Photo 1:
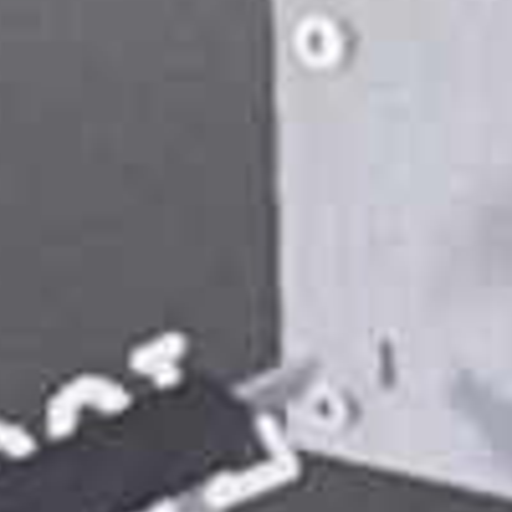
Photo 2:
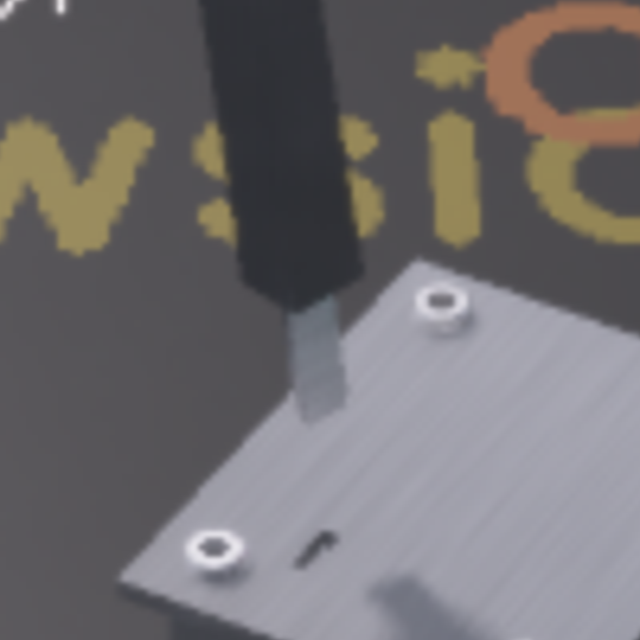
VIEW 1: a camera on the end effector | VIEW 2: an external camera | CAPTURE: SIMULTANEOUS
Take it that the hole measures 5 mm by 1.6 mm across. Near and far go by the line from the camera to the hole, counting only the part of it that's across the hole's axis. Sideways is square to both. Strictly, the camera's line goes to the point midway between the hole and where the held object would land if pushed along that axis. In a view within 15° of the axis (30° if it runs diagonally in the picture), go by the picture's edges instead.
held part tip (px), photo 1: (314, 371)
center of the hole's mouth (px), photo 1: (388, 365)
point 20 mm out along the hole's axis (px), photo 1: (269, 441)
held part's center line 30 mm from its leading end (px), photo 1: (80, 485)
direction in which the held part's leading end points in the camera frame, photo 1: [0.78, -0.35, 0.52]
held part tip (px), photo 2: (324, 414)
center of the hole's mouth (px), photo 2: (315, 550)
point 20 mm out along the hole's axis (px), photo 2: (314, 349)
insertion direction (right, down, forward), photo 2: [0.01, 0.80, 0.61]
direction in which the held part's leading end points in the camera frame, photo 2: [0.13, 0.82, 0.55]
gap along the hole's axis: 11.0 mm
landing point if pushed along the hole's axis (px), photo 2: (324, 523)
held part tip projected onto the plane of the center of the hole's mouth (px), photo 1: (379, 332)
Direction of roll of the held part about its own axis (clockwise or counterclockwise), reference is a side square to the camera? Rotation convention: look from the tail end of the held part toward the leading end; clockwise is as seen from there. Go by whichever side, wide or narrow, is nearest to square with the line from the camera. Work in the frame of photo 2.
counterclockwise
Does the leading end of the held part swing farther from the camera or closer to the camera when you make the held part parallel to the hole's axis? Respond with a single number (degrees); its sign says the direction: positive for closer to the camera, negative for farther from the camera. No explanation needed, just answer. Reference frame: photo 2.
-3
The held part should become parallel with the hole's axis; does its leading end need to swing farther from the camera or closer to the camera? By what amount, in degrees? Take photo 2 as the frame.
farther, 3°
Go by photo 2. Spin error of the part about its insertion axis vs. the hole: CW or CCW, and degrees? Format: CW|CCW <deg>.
CW 20
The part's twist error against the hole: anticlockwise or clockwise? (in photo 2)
The twist error is clockwise.
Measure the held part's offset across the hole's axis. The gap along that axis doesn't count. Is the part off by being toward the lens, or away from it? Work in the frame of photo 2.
Away from the lens, 3.3 mm.
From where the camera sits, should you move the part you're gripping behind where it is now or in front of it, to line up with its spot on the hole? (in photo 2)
In front
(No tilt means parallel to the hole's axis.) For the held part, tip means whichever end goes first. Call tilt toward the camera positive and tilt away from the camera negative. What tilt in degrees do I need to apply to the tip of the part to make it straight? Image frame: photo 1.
-7°
